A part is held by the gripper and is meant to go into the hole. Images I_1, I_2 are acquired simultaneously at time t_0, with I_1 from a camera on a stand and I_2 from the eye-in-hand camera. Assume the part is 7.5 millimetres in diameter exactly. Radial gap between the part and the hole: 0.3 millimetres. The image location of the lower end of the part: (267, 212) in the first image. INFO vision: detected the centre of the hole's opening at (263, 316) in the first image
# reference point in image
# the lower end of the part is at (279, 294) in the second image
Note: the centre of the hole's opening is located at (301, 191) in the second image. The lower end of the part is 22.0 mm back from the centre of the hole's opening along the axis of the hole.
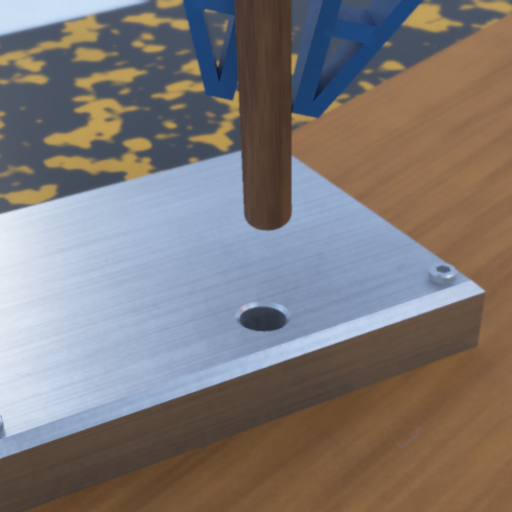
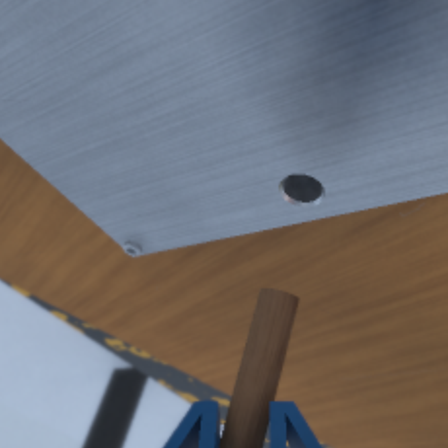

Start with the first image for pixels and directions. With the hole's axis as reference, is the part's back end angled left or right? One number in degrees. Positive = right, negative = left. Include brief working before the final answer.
Leading end at (267, 212)
30 mm back along its center line: (264, 64)
If it were straight, that would be at (273, 26)
The difference has a component of 7.6 px left
At about 7.14 px/mm, that's 7.6 / 7.14 = 1.1 mm
Its back end leans asin(1.1 / 30) = 2° that way, so its leading end points right
=> -2
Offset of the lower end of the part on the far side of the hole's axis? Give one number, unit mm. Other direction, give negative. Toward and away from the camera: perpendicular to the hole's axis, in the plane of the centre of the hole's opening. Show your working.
The first image: leading end at (267, 212), hole at (263, 316)
The second image: leading end at (279, 294), hole at (301, 191)
Let g be the gap along the axis, d the offset away from the first image's camera, and s the offset to the right in the first image
s ≈ 0.3 mm
In the first image it looks 16.2 mm out along the axis: 0.84 g + 0.55 d = 16.2
In the second image it looks 19.1 mm out along the axis: 0.74 g - 0.67 d - 0.04 s = 19.1
Solving: g = 22.0 mm, d = -4.2 mm
=> -4.2
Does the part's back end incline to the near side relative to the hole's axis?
Yes
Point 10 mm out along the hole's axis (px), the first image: (264, 265)
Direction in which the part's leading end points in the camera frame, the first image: [0.07, 0.57, 0.82]
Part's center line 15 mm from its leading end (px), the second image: (259, 375)
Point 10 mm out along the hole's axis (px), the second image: (292, 229)
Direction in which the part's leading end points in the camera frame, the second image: [0.26, -0.94, 0.22]
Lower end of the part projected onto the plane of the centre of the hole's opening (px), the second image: (301, 204)
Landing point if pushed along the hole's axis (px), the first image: (264, 329)
